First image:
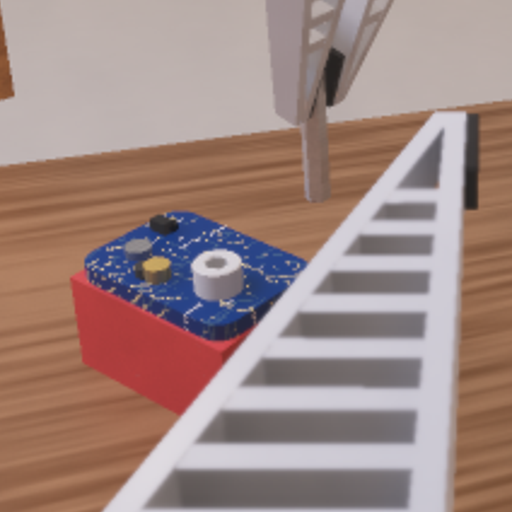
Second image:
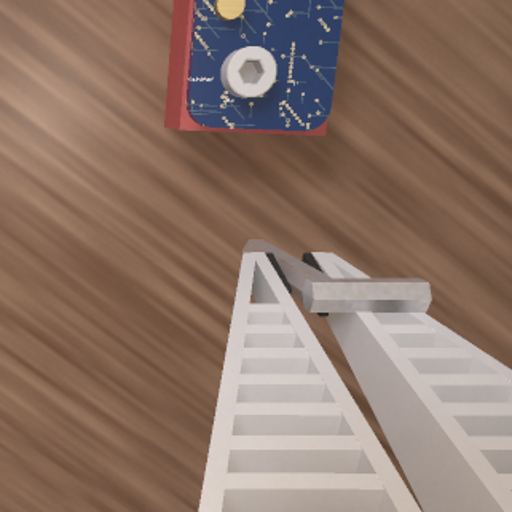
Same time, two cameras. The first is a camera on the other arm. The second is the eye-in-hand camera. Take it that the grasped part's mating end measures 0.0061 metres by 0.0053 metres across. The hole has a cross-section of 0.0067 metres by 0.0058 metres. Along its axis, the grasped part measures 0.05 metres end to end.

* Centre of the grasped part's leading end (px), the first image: (318, 198)
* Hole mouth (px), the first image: (216, 261)
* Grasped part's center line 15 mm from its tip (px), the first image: (314, 141)
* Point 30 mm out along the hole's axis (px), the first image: (208, 163)
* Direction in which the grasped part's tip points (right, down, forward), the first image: [-0.01, 0.90, 0.45]
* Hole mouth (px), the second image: (252, 71)
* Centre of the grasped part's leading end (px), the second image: (254, 250)
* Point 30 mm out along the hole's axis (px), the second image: (286, 66)
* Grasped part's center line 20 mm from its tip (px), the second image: (279, 266)
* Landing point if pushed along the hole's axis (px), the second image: (220, 226)
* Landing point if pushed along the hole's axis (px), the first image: (322, 322)
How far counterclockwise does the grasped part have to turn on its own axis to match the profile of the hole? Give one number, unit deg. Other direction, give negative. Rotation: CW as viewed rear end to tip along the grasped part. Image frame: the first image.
-2.5
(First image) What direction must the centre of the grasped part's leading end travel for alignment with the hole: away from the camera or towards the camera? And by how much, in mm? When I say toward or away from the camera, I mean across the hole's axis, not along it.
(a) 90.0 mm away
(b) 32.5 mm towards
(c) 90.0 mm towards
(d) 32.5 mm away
d
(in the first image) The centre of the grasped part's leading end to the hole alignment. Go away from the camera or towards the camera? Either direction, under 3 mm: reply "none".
Away
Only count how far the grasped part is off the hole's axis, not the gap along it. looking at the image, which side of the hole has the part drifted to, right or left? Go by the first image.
right
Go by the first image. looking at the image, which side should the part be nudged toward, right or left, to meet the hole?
left
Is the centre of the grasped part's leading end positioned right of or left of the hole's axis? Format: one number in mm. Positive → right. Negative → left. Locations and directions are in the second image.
-6.2
